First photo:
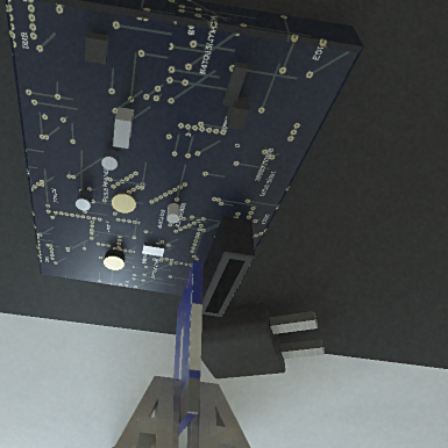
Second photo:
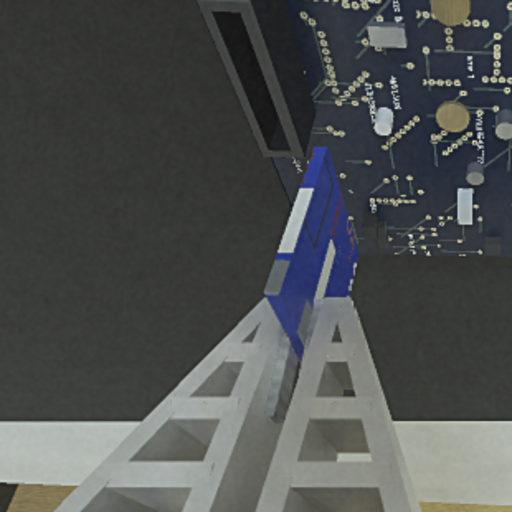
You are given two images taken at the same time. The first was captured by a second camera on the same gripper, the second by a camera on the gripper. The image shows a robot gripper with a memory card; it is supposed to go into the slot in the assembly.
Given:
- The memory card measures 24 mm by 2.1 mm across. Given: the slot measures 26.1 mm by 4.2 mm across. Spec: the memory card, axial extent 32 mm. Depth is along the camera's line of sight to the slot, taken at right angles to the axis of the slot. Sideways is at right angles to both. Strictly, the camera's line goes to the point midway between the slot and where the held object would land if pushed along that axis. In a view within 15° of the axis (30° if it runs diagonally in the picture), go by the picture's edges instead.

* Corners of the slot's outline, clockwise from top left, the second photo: (211, 11), (240, 12), (291, 151), (268, 150)
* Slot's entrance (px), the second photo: (256, 89)
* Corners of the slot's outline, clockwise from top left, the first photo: (229, 258), (245, 261), (218, 313), (204, 311)
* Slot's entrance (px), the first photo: (223, 288)
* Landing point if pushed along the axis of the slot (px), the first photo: (190, 250)
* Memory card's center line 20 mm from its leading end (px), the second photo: (316, 286)
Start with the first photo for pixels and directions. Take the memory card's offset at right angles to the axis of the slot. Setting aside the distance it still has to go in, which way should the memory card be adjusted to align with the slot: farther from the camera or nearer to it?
Farther
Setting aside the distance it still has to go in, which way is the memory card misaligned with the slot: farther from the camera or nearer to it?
Nearer
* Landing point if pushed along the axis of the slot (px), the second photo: (348, 156)
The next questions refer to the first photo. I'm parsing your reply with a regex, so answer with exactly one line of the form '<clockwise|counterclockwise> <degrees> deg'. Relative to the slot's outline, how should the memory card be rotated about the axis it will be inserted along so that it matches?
clockwise 3 deg
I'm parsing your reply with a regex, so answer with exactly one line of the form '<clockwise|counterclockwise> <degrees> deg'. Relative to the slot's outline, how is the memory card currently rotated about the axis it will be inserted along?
counterclockwise 3 deg
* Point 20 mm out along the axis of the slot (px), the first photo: (225, 351)
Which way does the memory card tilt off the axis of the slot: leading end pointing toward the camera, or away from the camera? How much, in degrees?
6° toward
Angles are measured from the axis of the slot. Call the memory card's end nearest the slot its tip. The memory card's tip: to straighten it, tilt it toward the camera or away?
Away, by 6°.
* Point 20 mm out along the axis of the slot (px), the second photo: (226, 174)
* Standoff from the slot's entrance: 12.1 mm
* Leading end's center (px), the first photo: (189, 287)
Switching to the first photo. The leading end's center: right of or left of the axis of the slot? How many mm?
8.7 mm left
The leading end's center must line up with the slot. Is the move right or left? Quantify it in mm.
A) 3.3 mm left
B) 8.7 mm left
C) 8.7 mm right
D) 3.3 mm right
C
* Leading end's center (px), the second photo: (339, 204)
